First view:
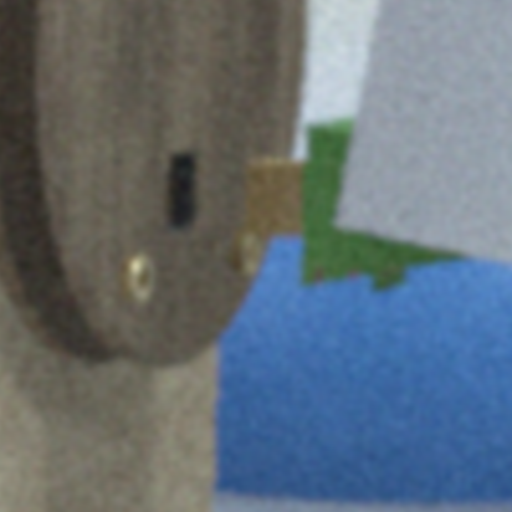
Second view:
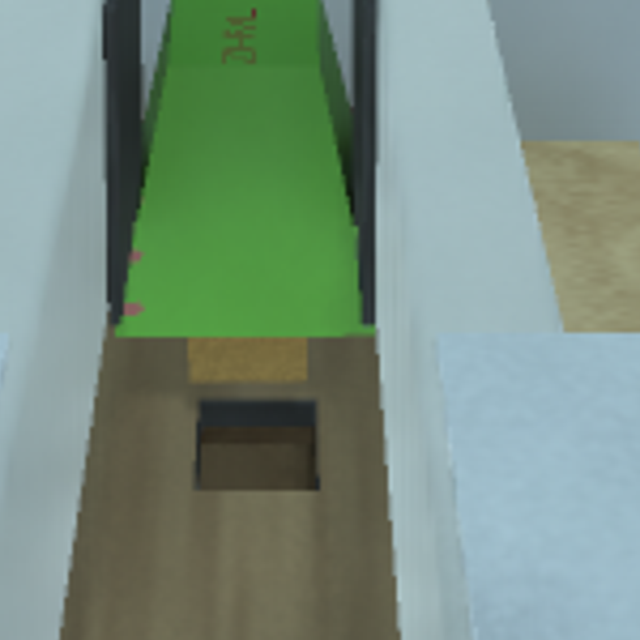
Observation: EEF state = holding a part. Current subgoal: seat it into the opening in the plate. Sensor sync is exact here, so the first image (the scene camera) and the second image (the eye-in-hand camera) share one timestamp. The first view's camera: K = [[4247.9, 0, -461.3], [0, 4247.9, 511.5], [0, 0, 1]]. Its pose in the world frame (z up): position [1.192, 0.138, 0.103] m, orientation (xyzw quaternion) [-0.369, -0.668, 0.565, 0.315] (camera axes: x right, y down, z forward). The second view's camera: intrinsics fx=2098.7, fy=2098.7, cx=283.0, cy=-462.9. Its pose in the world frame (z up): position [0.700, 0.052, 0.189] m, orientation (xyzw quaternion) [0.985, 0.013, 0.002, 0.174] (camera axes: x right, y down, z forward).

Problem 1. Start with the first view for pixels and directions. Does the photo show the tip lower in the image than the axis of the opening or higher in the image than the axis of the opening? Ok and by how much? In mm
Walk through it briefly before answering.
Tip at [257, 196], opening at [182, 190]
Gap along the axis ≈ 9.7 mm
Pushed straight in, it lands at [183, 193]
Its miss has a component of 2.3 px toward the bottom of the picture
Scale that way ≈ 8.05 px/mm
Offset = 2.3 / 8.05 = 0.3 mm
Final answer: lower, 0.3 mm
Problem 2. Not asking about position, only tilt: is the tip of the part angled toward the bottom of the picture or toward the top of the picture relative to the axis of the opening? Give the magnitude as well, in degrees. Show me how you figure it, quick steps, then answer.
Tip at [257, 196]
10 mm back along its center line: [334, 200]
If it were straight, that would be at [334, 200]
The difference has a component of 0.6 px toward the top of the picture
At about 8.19 px/mm, that's 0.6 / 8.19 = 0.1 mm
Its rear end leans asin(0.1 / 10) = 1° that way, so its tip points toward the bottom of the picture
Final answer: down, 1°
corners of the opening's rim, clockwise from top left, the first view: [168, 155], [197, 150], [194, 224], [166, 230]
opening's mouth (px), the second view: [257, 443]
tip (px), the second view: [249, 342]
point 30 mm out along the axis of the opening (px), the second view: [255, 127]
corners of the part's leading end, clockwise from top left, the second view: [196, 305], [303, 304], [304, 381], [192, 382]
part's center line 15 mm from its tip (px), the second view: [246, 184]
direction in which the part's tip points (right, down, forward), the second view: [0.01, 0.94, 0.35]
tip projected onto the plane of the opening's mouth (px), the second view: [249, 440]
